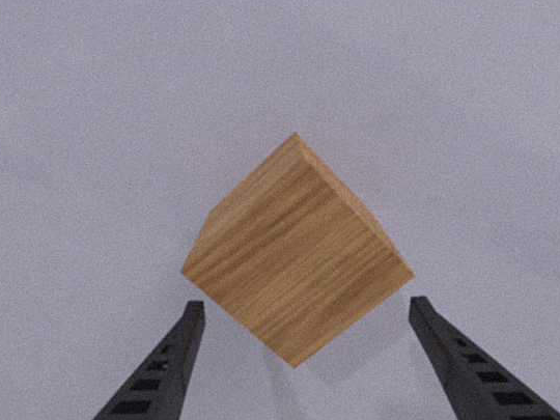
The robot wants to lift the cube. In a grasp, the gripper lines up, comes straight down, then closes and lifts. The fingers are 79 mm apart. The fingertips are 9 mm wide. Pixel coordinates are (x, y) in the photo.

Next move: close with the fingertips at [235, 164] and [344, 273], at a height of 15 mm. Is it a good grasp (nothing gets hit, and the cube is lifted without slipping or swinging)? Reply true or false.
true
